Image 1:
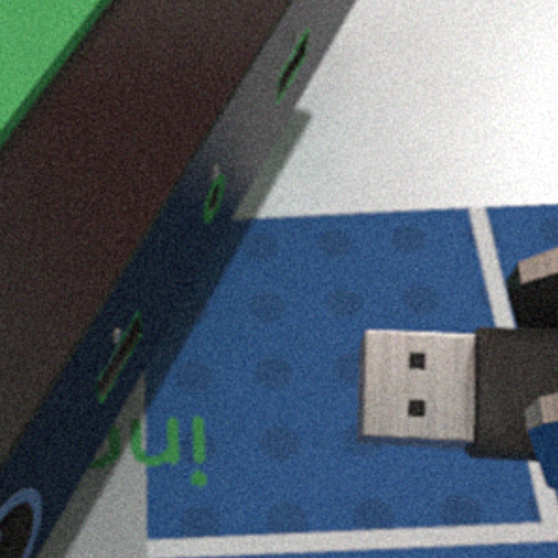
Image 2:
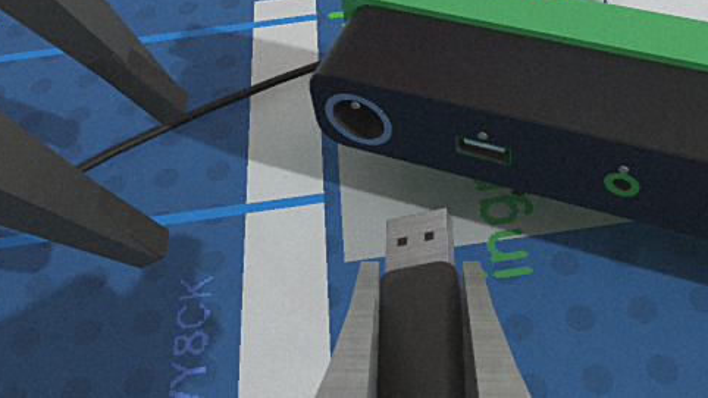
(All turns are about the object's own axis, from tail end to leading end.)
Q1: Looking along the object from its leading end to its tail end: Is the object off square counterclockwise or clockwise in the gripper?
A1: clockwise
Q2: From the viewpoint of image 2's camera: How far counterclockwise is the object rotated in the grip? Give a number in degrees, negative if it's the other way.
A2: 20
